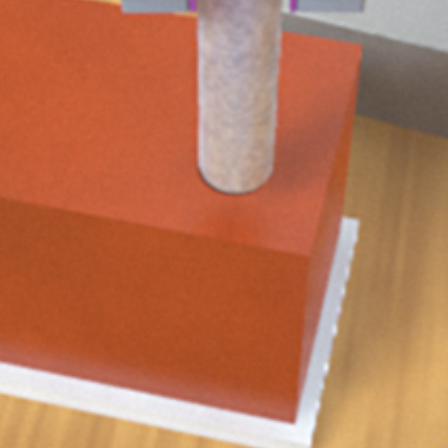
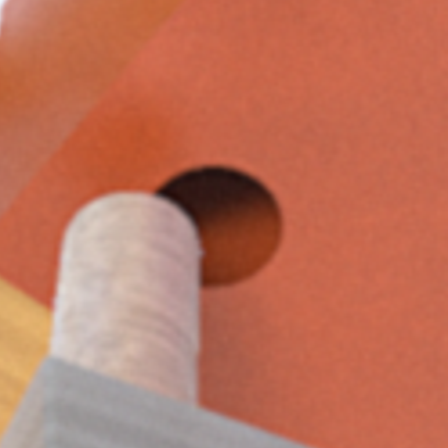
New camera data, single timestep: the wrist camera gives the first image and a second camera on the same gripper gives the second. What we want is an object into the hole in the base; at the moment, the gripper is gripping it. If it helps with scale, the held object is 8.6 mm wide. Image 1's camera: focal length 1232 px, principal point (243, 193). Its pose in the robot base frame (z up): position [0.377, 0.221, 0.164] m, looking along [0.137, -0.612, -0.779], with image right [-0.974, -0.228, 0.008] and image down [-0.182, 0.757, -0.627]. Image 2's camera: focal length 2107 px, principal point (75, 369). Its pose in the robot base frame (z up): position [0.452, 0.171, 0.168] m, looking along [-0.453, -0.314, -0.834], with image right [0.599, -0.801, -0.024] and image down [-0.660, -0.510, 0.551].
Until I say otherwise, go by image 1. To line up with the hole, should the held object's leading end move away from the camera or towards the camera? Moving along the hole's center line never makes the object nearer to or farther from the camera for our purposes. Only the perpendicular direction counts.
away
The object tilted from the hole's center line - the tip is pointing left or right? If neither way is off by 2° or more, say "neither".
neither
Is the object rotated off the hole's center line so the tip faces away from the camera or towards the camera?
away
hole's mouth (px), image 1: (235, 165)
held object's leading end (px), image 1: (236, 164)
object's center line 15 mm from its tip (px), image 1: (238, 78)
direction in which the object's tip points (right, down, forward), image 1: [-0.02, 0.60, 0.80]
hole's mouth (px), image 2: (211, 227)
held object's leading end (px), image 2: (131, 252)
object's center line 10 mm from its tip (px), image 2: (125, 336)
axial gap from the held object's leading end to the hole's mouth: 7.2 mm
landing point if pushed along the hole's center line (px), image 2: (131, 197)
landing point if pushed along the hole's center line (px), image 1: (236, 201)
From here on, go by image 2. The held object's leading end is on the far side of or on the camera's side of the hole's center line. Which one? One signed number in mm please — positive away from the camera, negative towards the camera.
-2.5
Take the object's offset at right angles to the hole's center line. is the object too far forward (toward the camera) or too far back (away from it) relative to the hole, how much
too far forward, 2.5 mm
